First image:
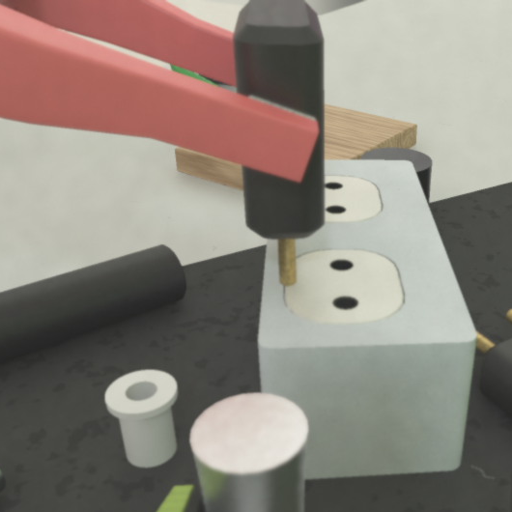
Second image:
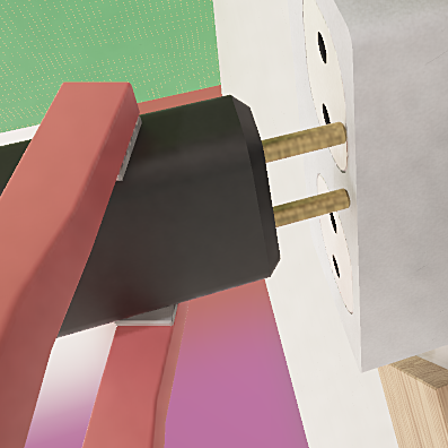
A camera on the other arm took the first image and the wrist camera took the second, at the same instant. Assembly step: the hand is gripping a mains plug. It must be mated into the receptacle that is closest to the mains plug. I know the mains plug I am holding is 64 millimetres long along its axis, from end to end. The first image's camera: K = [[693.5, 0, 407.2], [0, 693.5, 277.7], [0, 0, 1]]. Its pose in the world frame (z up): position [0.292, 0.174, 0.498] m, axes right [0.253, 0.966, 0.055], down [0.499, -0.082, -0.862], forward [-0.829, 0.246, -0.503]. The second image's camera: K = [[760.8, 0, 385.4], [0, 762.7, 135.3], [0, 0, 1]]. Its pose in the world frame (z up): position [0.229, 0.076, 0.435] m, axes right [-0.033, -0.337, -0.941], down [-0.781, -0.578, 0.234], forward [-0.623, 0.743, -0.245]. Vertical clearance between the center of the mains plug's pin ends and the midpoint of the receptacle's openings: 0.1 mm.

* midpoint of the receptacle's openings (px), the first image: [343, 283]
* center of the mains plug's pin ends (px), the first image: [287, 264]
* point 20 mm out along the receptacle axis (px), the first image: [344, 212]
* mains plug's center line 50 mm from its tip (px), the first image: [280, 75]
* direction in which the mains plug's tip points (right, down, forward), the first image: [-0.05, 0.86, 0.50]
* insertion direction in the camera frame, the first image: [-0.05, 0.86, 0.50]
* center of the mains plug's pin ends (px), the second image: [346, 166]
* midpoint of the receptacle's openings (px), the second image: [324, 84]
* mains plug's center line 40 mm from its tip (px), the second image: [144, 217]
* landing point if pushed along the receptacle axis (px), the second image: [347, 165]
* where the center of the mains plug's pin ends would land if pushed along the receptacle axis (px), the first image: [287, 265]
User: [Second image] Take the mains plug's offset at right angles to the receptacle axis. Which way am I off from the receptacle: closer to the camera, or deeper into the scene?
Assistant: Closer to the camera.
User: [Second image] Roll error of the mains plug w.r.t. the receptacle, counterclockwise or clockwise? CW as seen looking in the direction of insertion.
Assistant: counterclockwise
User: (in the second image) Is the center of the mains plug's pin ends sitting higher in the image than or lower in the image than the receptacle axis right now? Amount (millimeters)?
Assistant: lower, 17.2 mm
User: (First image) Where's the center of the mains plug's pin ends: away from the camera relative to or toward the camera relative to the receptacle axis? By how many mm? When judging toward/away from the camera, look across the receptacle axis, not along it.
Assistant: away, 9.7 mm
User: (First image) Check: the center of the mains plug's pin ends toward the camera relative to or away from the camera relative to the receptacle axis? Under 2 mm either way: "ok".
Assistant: away
